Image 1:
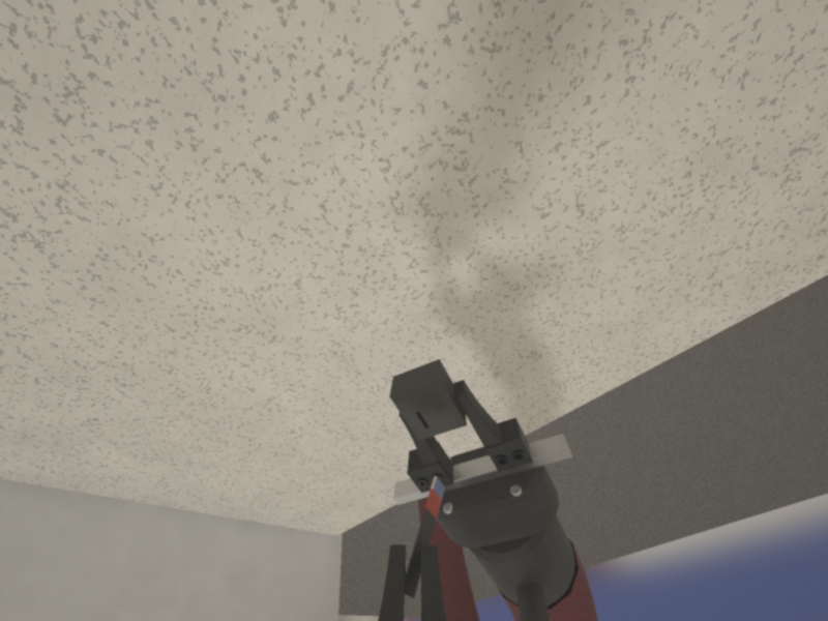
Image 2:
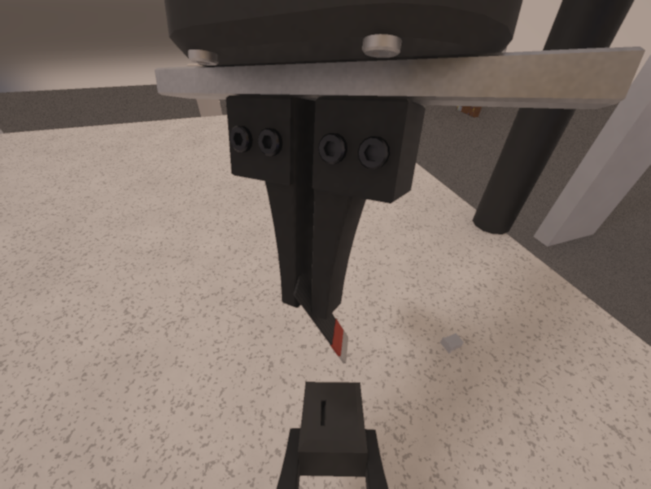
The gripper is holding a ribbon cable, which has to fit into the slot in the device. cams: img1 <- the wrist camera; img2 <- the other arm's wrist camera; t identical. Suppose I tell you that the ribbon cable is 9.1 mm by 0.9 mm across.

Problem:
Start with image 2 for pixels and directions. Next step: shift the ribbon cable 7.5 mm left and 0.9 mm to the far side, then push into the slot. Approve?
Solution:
No. Swing the ribbon cable's back end 24° right and 12° to the far side, pivoting on its tip. Roll it 10° counterclockwise, as seen from its back end. Then make that move, and slide it straight in.

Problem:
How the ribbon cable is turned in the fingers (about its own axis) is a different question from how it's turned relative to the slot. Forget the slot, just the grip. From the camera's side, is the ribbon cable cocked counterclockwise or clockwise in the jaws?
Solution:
counterclockwise

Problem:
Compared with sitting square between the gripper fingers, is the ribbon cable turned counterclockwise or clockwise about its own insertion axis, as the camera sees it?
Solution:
Counterclockwise
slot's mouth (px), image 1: (422, 420)
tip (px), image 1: (439, 482)
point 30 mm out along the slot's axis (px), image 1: (418, 484)
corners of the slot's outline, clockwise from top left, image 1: (415, 413), (418, 411), (429, 427), (426, 428)
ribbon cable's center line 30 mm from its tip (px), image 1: (409, 588)
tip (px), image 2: (345, 349)
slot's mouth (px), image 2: (323, 412)
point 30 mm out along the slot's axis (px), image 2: (321, 348)
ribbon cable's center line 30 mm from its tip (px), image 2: (301, 285)
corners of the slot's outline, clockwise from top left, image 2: (321, 400), (325, 400), (324, 425), (320, 425)
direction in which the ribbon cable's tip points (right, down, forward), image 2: [0.41, 0.74, 0.54]
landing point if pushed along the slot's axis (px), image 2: (344, 414)
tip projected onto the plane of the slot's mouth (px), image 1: (439, 416)

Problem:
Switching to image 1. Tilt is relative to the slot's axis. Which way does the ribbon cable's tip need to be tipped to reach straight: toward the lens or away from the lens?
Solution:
Away from the lens, by 21°.

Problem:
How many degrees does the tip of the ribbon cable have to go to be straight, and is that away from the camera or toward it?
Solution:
21°, away from the camera
